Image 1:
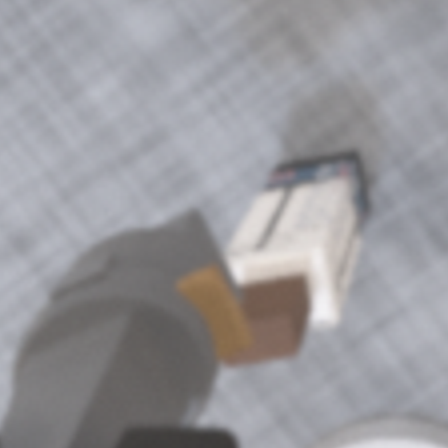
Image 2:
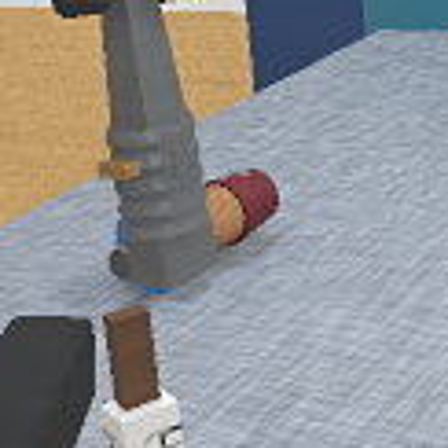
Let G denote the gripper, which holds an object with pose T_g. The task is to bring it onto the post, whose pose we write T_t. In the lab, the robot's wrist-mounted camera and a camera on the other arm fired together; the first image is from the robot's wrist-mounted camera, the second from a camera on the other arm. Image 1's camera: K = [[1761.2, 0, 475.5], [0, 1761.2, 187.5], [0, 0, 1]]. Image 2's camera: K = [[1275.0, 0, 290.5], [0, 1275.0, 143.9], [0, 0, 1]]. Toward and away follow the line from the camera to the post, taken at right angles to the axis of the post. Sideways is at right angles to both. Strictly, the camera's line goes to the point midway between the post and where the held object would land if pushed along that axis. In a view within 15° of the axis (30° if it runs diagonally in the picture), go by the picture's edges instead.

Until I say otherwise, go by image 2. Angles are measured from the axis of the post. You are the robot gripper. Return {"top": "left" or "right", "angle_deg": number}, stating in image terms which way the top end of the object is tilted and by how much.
{"top": "left", "angle_deg": 2}

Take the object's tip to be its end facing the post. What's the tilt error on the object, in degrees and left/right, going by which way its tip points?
2° right

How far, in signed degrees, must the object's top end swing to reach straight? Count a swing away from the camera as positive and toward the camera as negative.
-2°

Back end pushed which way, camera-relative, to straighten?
Toward the camera.

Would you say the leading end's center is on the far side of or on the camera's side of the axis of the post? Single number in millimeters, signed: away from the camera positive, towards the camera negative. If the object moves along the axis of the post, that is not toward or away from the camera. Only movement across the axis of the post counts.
-7.0

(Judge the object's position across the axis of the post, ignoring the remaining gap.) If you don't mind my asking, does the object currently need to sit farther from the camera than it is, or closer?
farther

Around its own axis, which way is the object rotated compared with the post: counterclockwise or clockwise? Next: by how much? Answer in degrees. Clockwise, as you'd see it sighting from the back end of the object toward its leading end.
15° counterclockwise

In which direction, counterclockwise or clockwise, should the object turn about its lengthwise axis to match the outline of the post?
clockwise
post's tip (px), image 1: [257, 342]
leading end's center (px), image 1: [161, 279]
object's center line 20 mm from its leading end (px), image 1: [131, 339]
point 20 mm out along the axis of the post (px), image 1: [233, 396]
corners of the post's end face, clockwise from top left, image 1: [216, 327], [289, 314], [298, 356], [225, 369]
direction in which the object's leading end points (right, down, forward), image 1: [-0.03, -0.23, 0.97]
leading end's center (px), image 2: [175, 273]
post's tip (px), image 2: [125, 312]
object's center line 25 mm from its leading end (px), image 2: [155, 154]
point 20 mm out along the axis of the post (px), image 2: [112, 221]
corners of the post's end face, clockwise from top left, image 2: [102, 315], [138, 302], [149, 309], [113, 322]
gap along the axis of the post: 9.7 mm
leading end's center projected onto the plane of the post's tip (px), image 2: [181, 318]
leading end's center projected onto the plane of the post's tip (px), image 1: [176, 258]

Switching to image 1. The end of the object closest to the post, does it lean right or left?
It leans left.

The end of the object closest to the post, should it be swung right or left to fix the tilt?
It should be swung right.
